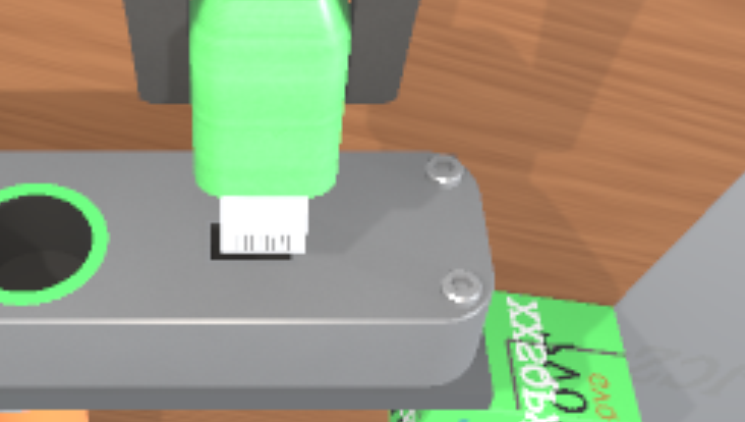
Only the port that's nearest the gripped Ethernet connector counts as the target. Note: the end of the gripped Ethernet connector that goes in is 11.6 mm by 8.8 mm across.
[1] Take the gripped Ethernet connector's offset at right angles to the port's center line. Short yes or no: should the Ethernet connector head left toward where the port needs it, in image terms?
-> Yes
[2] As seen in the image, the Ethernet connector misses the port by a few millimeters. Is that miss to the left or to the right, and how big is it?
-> To the right, 2 mm
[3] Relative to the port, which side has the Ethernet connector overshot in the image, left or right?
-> Right
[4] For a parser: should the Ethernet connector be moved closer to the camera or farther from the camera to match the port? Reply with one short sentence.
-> It should be moved farther from the camera.
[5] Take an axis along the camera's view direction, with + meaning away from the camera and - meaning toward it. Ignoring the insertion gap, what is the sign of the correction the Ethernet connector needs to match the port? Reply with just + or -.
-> +
